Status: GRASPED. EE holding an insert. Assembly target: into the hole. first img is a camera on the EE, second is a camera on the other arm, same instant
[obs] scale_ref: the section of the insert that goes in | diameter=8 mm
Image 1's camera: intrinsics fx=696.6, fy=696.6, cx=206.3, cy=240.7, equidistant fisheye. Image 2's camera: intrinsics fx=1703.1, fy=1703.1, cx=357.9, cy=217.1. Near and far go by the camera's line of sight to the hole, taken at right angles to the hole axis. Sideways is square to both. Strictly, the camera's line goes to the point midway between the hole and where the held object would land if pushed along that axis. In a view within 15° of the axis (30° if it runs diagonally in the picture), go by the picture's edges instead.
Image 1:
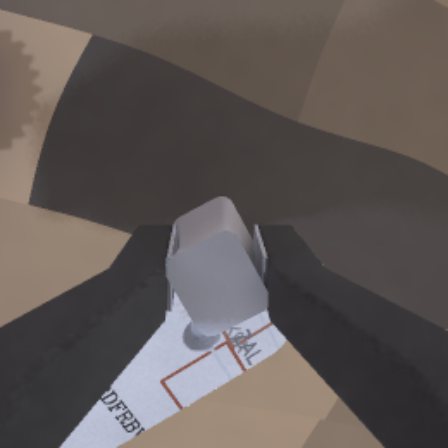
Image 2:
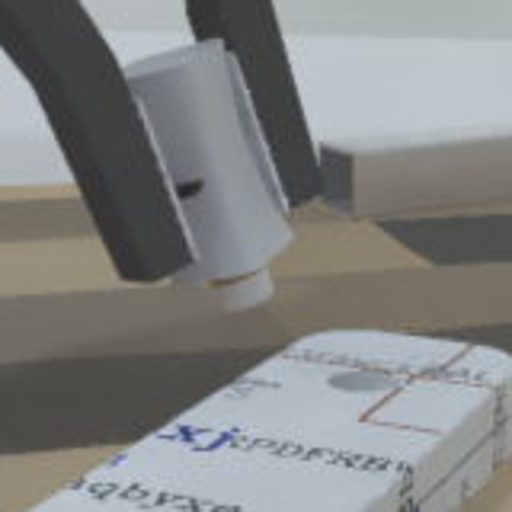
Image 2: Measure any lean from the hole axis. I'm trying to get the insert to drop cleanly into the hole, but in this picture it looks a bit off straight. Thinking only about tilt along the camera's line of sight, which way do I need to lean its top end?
Away from the camera

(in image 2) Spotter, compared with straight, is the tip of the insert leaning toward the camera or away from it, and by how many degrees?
Away from the camera, 3°

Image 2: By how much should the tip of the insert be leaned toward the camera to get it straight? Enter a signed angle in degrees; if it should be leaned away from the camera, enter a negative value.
3°

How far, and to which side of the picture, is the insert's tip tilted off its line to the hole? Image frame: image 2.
19° to the right

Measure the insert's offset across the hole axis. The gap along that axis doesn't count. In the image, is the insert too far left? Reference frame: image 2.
Yes

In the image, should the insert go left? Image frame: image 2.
No

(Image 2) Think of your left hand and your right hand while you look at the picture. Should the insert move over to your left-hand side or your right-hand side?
It should move over to the right-hand side.

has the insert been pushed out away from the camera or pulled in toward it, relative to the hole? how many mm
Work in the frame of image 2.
pushed out away from the camera, 23 mm

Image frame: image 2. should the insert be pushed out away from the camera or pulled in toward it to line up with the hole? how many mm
pulled in toward the camera, 23 mm

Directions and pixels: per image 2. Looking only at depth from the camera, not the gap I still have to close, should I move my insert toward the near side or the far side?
Toward the near side.
